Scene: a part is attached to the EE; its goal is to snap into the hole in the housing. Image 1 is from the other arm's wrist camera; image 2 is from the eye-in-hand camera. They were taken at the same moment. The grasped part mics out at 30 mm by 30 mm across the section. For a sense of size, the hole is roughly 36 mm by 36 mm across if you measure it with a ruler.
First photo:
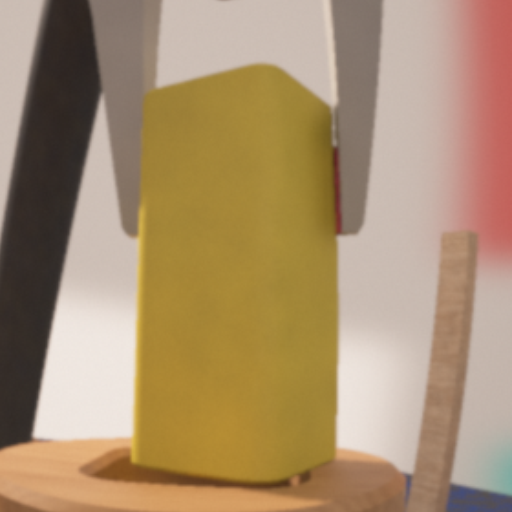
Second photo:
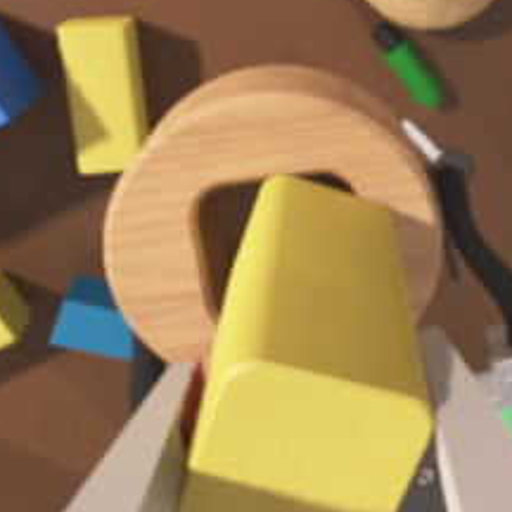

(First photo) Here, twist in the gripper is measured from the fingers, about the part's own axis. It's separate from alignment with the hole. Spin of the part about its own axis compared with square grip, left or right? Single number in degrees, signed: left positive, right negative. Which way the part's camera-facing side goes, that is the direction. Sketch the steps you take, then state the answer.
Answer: Across its tip, its midline runs from (172, 455) to (308, 470)
Square in the fingers, that would run from (159, 460) to (315, 464)
So it's rolled about 26° left
=> 26
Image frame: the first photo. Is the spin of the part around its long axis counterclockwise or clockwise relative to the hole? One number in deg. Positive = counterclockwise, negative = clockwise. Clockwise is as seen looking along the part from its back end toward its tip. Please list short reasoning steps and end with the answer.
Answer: Across its tip, its midline runs from (172, 455) to (308, 470)
Matched to the hole, that would run from (159, 460) to (315, 464)
So it's rolled about 26° clockwise
=> -26
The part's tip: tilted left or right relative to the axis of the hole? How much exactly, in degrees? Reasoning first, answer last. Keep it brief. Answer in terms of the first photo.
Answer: Tip at (236, 463)
50 mm back along its center line: (241, 197)
If it were straight, that would be at (241, 197)
The difference has a component of 0.0 px left
At about 5.26 px/mm, that's 0.0 / 5.26 = 0.0 mm
Its back end leans asin(0.0 / 50) = 0° that way
=> 0 degrees
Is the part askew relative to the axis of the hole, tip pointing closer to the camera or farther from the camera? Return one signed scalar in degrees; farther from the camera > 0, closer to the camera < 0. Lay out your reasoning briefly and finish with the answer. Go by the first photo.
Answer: If it were straight, the part would be seen about 80° from end-on
It's seen about 80° from end-on
Its back end leans 80 - 80 = 0°
=> 0
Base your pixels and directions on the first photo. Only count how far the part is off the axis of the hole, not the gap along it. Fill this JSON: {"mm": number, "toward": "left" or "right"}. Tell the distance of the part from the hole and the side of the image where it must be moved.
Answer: {"mm": 6.5, "toward": "left"}
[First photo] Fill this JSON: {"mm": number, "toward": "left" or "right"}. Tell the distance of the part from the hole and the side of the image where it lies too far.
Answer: {"mm": 6.5, "toward": "right"}
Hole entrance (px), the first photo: (200, 464)
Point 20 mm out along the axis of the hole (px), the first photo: (203, 357)
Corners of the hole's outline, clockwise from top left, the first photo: (75, 475), (127, 445), (298, 451), (302, 487)
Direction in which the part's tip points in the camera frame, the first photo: [-0.03, 0.96, -0.27]
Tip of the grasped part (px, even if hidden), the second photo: (312, 246)
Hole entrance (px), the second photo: (284, 254)
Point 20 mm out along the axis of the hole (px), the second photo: (279, 300)
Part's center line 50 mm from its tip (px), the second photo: (307, 383)
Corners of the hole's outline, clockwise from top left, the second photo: (189, 191), (354, 171), (371, 312), (217, 334)
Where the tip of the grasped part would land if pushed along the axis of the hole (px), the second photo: (312, 246)
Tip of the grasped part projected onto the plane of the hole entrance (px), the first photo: (236, 464)
